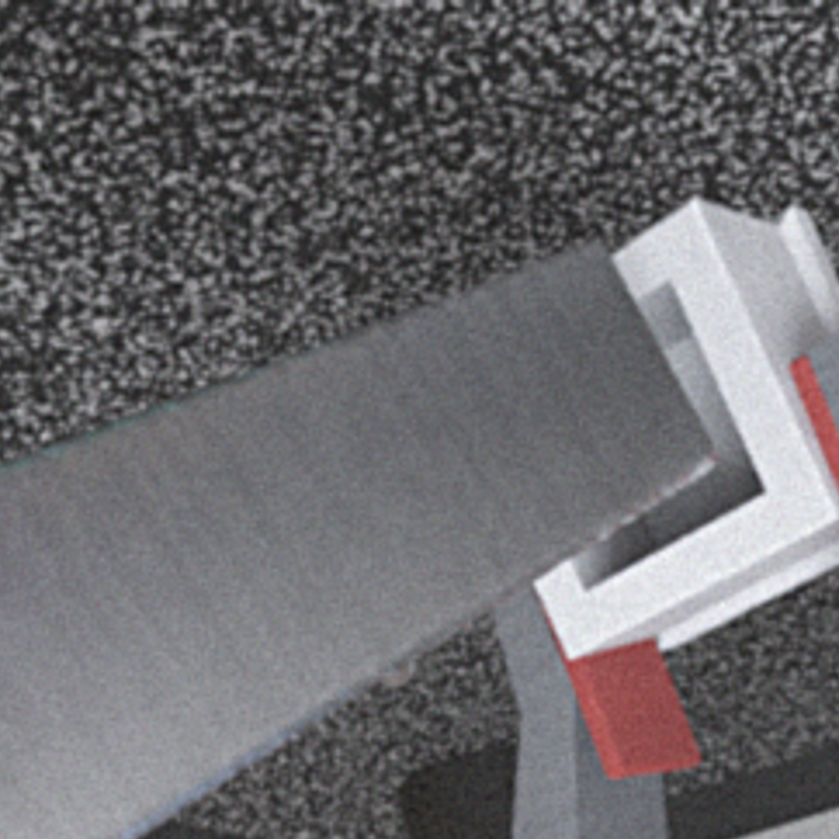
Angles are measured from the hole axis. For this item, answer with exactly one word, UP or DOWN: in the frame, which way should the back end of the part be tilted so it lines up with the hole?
UP

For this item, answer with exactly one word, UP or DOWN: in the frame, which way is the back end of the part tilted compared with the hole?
DOWN

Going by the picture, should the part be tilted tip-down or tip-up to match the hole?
tip-down

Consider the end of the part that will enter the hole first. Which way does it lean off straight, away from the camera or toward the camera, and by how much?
Toward the camera, 6°

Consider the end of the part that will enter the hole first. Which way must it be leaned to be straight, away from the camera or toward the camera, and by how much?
Away from the camera, 6°

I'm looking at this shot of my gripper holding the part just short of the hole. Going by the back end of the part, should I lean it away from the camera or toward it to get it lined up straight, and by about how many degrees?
Toward the camera, 6°

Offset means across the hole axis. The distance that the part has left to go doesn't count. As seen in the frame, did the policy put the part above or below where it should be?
Above
